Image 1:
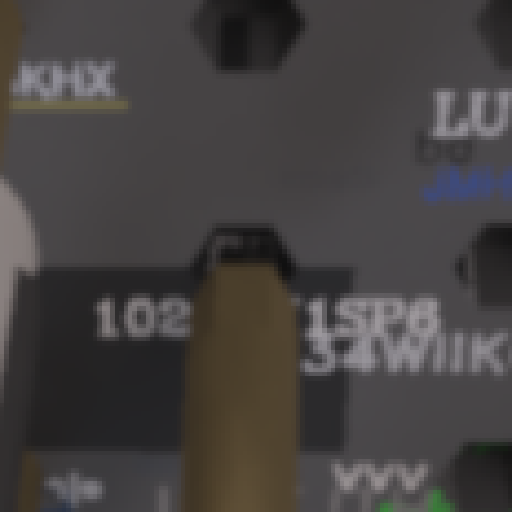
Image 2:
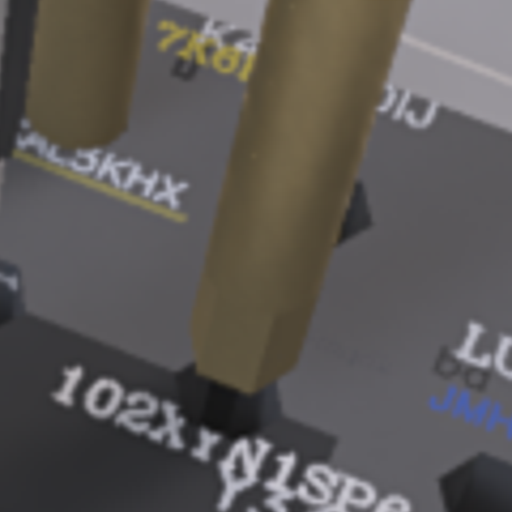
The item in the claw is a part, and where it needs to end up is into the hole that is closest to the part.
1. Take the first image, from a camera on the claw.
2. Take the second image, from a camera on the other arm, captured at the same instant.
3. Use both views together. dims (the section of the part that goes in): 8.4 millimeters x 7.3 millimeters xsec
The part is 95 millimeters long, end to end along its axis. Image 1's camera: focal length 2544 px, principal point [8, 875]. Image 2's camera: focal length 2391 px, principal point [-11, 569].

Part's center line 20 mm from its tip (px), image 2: [291, 170]
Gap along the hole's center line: 5.5 mm
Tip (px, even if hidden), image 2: [241, 351]
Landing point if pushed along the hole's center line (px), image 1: [243, 267]
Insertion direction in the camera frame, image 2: [-0.08, 0.51, 0.85]
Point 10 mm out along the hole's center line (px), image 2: [251, 313]
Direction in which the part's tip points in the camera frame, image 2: [-0.08, 0.51, 0.85]
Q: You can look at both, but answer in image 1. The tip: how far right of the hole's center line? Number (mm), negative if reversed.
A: 0.0
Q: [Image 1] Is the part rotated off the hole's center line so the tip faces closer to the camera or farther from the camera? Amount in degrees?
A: 0°
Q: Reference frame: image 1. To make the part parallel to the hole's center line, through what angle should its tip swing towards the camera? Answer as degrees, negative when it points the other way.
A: 0
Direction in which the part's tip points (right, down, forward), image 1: [0.08, -0.68, 0.73]
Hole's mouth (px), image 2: [228, 394]
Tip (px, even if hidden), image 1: [242, 302]
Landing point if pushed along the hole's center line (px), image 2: [228, 394]
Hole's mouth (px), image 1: [243, 267]
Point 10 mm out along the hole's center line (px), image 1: [242, 333]
